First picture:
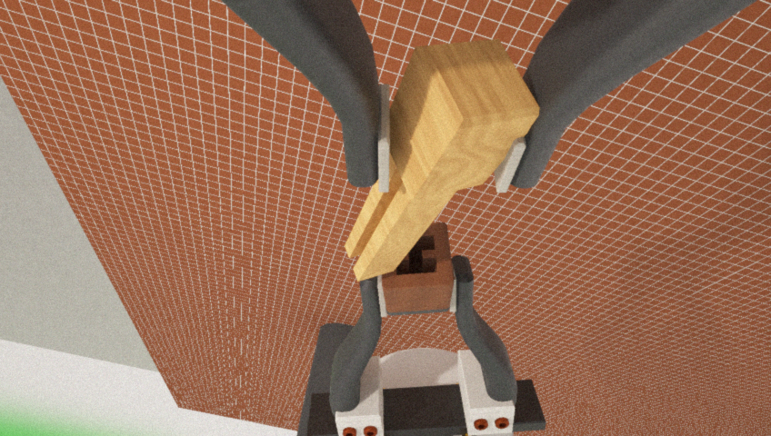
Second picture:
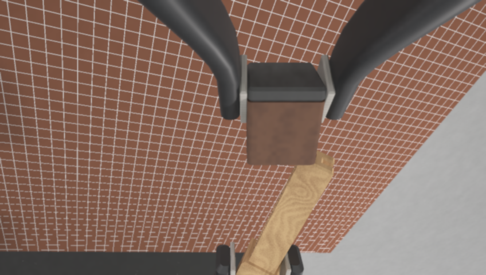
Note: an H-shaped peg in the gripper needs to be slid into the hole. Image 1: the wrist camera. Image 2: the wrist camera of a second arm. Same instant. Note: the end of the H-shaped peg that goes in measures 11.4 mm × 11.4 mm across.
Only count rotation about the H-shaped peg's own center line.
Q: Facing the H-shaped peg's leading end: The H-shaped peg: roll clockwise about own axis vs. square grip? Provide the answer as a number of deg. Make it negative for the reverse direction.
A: 22
